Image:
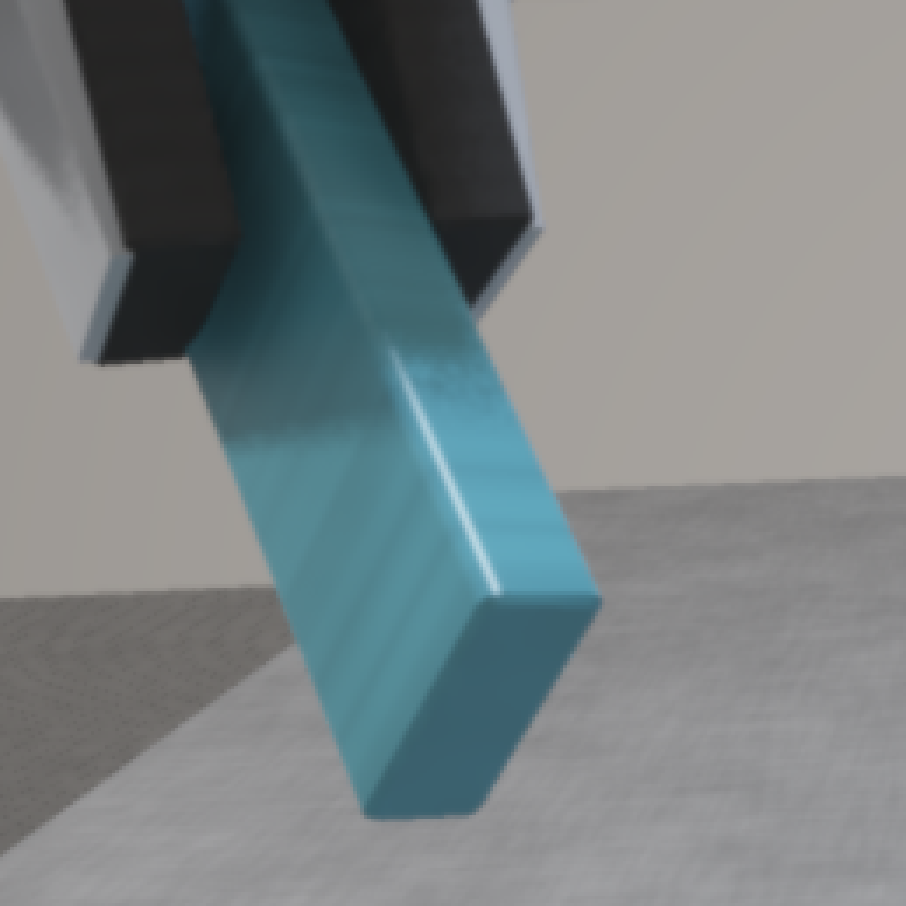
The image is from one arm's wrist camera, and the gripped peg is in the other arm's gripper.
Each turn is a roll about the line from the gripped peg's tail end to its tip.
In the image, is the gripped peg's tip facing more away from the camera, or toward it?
toward
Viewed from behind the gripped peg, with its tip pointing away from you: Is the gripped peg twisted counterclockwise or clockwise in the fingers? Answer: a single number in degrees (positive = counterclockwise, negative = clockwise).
+15
